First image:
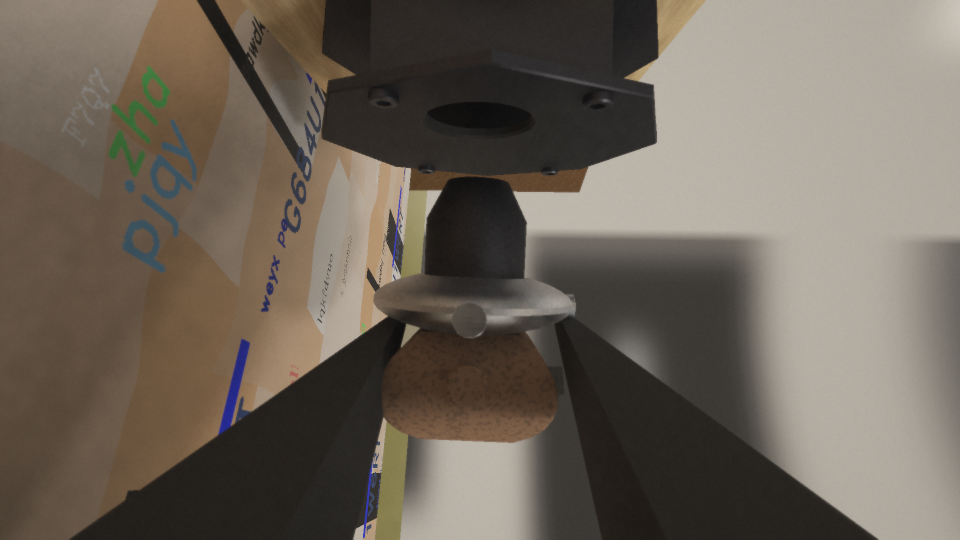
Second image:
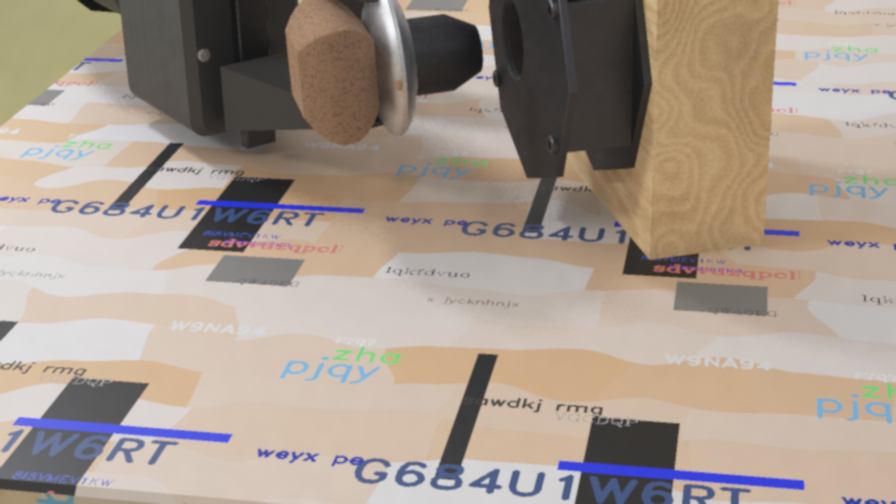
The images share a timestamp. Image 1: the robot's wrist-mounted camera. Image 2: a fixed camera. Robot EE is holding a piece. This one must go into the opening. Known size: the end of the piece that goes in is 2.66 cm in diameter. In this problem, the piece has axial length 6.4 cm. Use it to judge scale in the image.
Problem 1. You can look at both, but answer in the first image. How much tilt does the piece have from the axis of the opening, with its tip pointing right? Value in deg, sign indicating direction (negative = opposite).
+2
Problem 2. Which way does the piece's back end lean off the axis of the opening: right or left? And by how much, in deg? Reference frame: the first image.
2° left
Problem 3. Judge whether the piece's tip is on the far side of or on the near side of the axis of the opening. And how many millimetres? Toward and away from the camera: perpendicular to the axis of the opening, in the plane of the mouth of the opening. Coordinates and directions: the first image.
5.4 mm to the far side
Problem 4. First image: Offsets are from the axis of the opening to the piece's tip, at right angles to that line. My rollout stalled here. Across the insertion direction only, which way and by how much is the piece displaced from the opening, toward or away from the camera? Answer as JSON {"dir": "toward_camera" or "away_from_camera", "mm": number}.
{"dir": "away_from_camera", "mm": 5.4}
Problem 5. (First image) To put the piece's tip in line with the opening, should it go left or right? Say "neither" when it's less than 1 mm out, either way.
neither
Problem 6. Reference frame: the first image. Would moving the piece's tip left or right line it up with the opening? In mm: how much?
0.1 mm left
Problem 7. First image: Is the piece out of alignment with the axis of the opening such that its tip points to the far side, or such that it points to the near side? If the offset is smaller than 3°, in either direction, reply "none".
none
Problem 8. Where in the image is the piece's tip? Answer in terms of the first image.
(478, 182)
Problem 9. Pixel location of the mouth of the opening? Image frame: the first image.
(478, 122)
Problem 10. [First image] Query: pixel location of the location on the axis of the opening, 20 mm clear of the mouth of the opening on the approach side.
(477, 202)
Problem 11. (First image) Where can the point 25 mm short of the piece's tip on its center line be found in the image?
(474, 276)
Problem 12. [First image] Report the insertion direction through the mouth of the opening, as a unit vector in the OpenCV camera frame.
[0.01, -1.00, -0.01]
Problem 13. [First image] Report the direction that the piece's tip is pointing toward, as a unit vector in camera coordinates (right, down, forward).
[0.04, -1.00, -0.02]
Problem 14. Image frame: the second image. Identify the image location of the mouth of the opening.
(512, 39)
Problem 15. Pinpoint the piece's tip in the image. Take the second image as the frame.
(477, 48)
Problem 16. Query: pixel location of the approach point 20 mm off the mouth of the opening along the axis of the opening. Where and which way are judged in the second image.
(456, 45)
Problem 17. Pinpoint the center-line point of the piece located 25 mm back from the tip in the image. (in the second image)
(406, 58)
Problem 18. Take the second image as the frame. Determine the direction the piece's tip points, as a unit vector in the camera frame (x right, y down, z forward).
[0.97, -0.16, 0.19]
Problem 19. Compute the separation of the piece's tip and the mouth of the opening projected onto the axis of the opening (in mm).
14.1
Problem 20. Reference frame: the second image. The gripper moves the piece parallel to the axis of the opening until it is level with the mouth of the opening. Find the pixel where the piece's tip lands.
(516, 44)
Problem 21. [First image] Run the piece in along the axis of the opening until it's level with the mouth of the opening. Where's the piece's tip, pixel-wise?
(479, 129)
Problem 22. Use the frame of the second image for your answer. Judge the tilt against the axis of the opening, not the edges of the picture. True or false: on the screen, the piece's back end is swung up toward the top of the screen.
False
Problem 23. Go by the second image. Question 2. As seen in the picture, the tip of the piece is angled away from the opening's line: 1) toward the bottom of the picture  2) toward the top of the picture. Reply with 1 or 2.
2
